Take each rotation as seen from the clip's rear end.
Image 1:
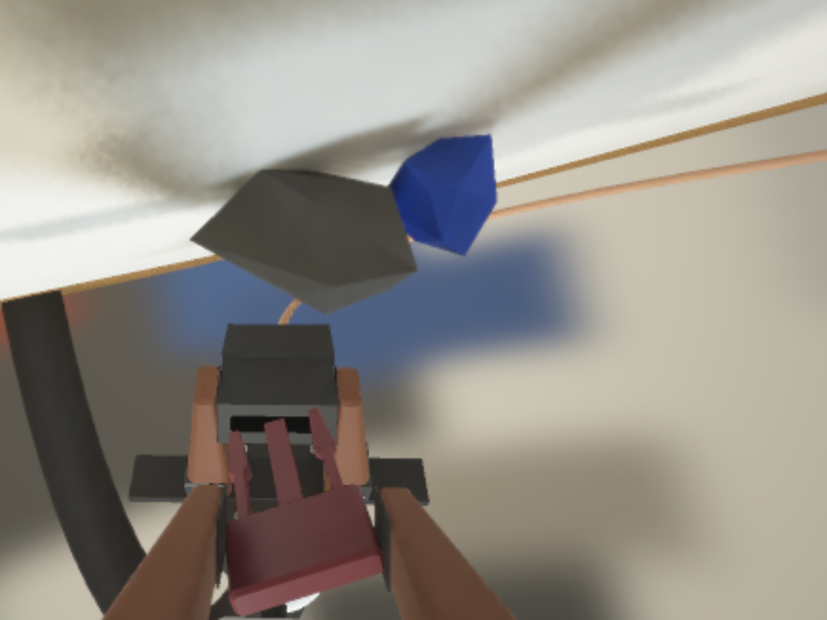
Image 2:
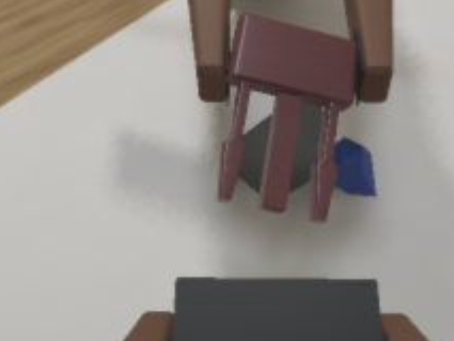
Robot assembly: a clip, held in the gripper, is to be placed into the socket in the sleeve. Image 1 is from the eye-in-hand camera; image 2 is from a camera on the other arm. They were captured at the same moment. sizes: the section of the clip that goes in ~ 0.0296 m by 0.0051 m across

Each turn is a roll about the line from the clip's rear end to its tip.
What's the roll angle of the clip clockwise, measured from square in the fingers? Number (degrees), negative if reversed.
-13
